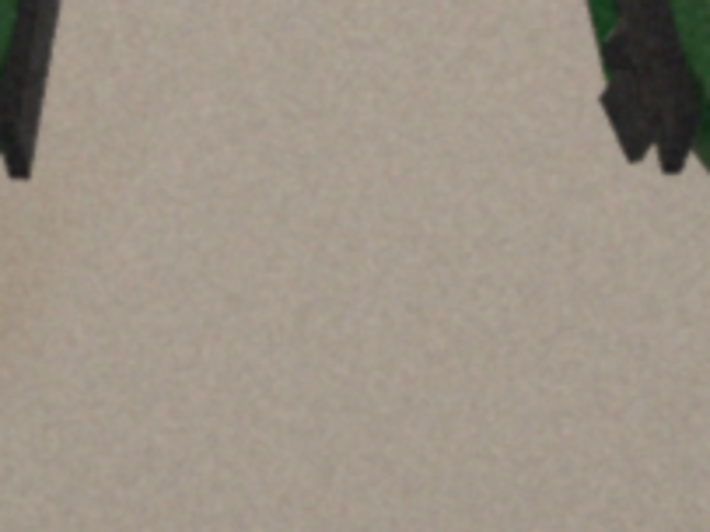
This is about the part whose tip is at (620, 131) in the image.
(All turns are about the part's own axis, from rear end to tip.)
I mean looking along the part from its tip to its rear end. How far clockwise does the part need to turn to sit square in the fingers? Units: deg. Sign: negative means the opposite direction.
-5.6
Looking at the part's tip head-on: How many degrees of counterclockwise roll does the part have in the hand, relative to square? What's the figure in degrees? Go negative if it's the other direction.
-5.6
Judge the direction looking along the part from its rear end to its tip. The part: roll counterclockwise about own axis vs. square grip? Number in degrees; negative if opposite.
5.6
